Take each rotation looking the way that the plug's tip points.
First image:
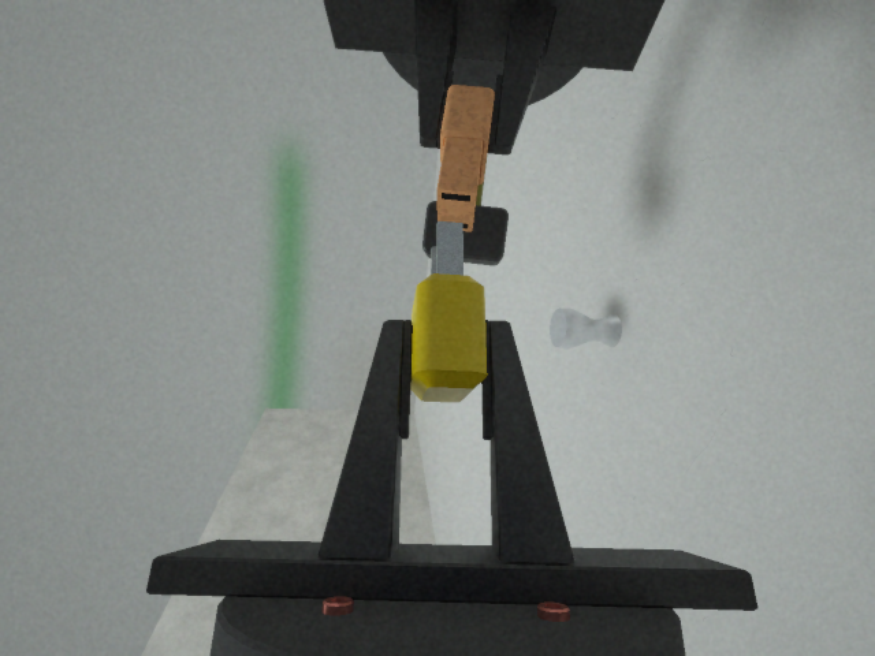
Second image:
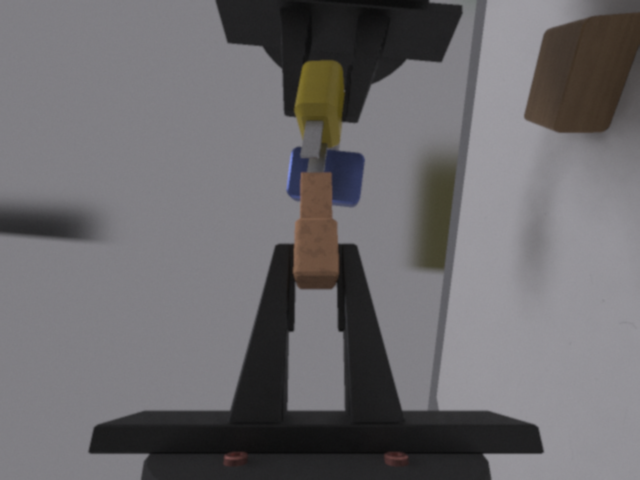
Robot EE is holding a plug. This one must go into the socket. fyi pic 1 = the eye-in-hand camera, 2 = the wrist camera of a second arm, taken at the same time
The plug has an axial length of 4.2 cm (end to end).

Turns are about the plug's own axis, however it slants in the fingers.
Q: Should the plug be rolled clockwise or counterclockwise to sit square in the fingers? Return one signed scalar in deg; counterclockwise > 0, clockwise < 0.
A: 8.0

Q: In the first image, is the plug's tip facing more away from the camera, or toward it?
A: away
